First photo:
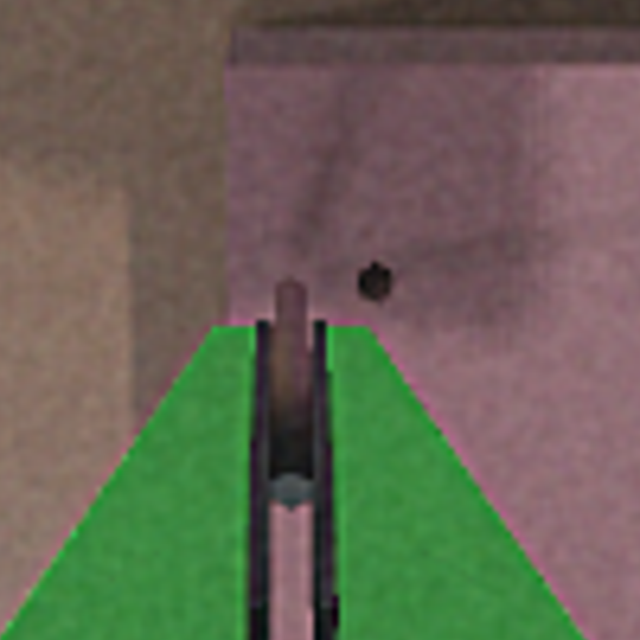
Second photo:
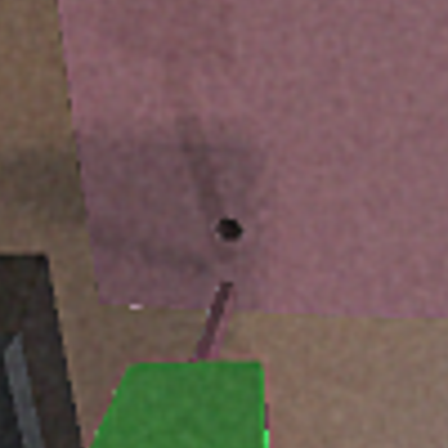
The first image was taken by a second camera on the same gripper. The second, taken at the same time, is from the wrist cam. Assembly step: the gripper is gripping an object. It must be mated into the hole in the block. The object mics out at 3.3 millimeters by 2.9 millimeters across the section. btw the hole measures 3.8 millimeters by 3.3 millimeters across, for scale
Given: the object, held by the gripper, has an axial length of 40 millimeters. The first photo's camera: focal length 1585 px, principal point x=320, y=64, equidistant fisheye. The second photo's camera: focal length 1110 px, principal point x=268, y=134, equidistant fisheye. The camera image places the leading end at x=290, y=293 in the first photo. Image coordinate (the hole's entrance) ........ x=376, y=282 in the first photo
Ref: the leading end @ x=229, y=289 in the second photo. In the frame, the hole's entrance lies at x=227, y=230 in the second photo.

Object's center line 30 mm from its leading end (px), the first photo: x=291, y=430
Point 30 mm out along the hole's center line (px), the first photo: x=397, y=413
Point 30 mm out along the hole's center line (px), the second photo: x=178, y=358
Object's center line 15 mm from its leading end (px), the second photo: x=206, y=352
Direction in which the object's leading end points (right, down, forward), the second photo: [0.16, -0.42, 0.89]
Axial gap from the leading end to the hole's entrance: 2.8 mm
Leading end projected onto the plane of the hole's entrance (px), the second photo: x=232, y=278
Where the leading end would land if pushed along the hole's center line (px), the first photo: x=290, y=283

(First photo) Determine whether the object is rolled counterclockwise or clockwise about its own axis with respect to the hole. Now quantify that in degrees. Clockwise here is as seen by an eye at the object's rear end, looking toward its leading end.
Hard to tell from this view: probably between 35° clockwise and 9° counterclockwise. A closer look or another angle would help.

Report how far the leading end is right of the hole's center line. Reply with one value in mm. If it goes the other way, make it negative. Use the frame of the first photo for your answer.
-7.9

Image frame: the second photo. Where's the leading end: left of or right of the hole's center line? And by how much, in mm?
Right, 3.0 mm

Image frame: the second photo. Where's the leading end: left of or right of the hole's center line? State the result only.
Right
